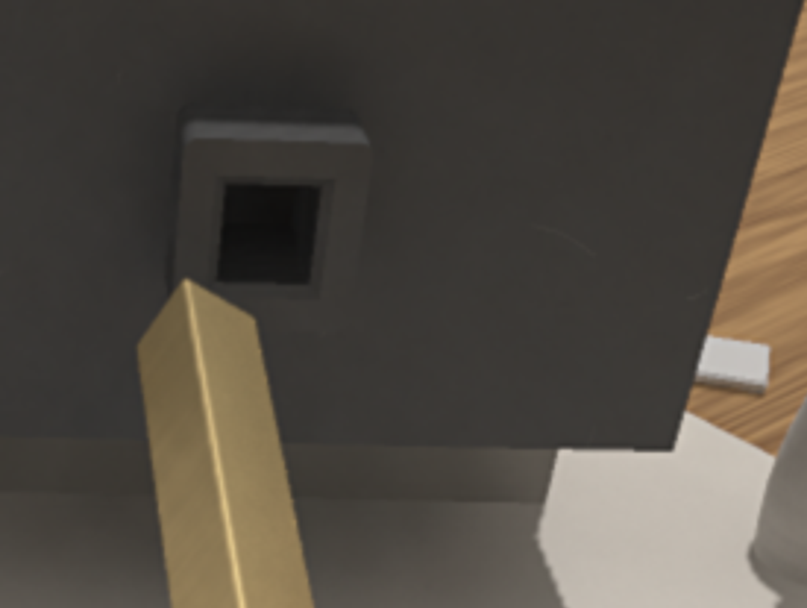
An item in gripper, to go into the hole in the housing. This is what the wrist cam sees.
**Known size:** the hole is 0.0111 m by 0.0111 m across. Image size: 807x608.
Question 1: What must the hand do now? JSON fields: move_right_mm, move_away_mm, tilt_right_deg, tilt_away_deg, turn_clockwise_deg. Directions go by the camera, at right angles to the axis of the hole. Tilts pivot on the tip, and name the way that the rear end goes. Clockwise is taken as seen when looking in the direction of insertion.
{"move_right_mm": 10.3, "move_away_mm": -3.5, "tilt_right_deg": 1, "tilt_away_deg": -9, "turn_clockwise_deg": -30}
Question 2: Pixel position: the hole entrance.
(269,239)
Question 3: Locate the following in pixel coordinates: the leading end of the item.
(195,335)
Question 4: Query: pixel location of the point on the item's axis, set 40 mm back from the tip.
(234,563)
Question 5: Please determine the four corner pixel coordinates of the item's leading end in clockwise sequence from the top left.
(184,278), (257,320), (205,388), (134,349)
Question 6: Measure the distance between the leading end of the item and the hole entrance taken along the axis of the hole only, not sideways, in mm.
11.5 mm
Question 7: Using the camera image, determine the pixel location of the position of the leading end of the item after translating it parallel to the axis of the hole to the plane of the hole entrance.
(188,293)
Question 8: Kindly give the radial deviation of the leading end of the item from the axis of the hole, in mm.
10.9 mm
